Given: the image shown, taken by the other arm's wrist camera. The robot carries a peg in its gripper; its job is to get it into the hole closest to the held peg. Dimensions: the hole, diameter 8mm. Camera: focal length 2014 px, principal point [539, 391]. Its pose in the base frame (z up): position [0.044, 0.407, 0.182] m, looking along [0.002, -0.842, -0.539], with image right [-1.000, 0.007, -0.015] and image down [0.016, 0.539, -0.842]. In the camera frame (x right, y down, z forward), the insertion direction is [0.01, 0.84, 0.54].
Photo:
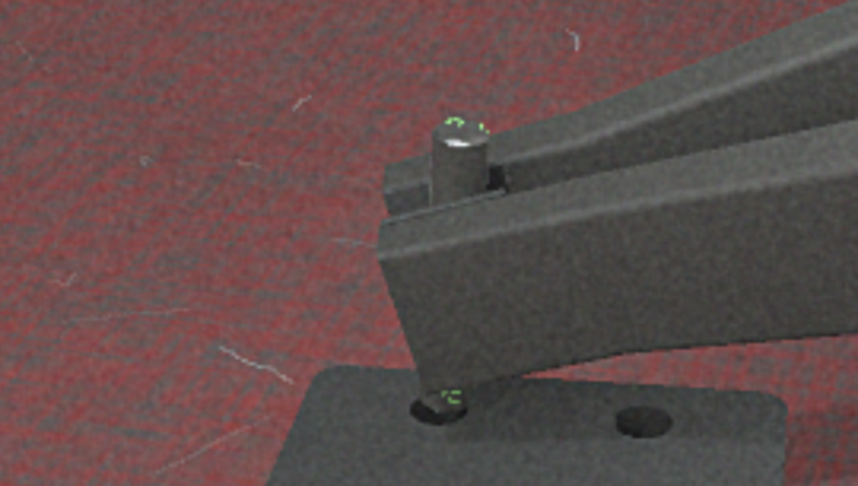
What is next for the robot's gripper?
Tilt the peg's upper end 5° to the left, pivoting on its lower end. Shift the peg 0.9 mm to the left and 1.2 mm toward the viewer. Then guide it straight in.
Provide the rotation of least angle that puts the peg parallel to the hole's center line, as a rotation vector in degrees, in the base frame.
[-1, 5, 0]
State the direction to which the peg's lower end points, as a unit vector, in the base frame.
[0.09, 0.01, -1.00]
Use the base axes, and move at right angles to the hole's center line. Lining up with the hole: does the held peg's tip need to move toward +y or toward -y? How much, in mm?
1.3 mm +y
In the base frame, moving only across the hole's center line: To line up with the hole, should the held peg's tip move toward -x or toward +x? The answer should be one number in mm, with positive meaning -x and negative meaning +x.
-0.8
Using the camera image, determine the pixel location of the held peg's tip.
[445, 400]
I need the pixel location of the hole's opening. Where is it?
[439, 408]
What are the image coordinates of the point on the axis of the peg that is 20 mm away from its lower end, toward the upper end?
[453, 270]
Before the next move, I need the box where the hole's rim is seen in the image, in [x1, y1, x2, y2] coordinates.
[409, 392, 468, 425]
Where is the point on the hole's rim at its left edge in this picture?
[409, 410]
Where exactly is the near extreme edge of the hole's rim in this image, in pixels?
[439, 425]
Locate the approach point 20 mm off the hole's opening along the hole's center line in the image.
[432, 278]
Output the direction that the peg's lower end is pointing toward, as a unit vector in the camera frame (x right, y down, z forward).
[-0.08, 0.85, 0.53]
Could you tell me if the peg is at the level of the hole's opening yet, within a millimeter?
yes
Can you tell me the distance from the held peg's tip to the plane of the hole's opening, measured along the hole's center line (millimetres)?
0.4
